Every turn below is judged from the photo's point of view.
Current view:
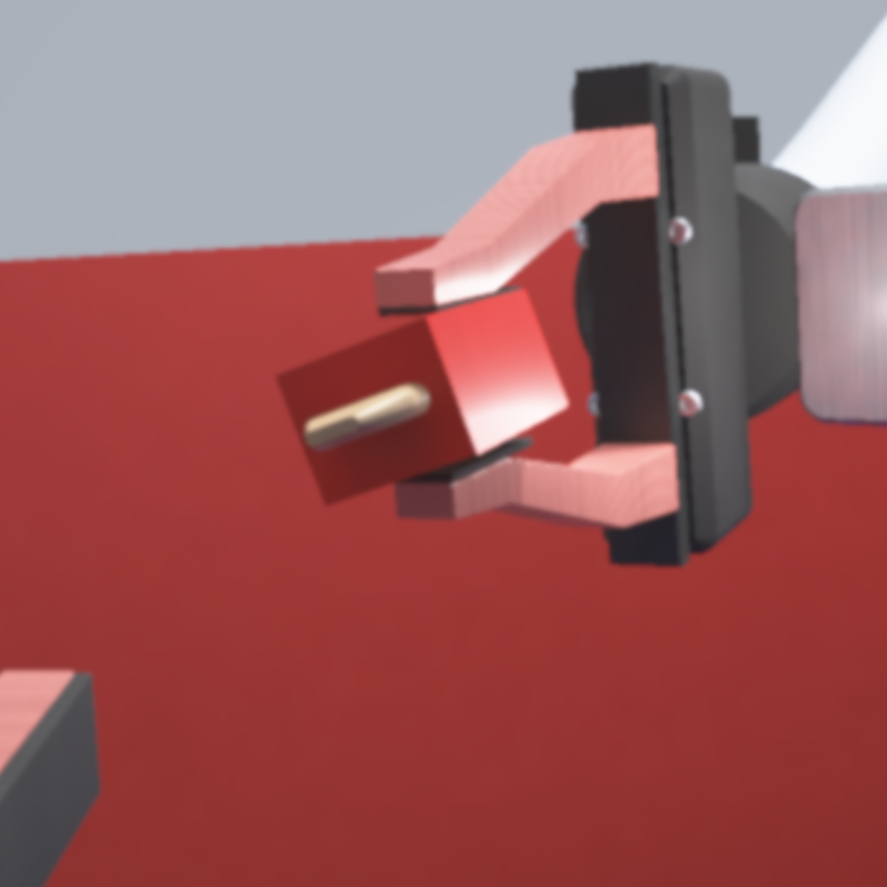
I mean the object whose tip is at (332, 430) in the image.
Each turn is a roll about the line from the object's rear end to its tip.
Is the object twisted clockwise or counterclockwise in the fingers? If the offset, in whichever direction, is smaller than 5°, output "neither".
counterclockwise

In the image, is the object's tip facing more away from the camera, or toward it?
toward
